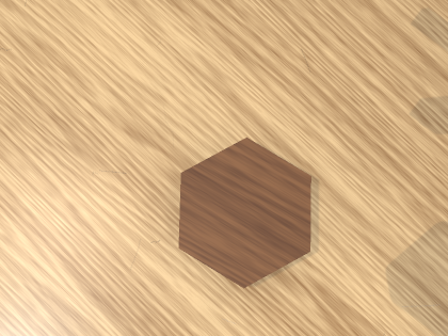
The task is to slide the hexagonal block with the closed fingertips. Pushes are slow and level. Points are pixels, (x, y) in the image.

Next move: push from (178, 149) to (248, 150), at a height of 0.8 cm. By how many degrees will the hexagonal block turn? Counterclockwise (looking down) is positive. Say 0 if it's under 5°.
-20
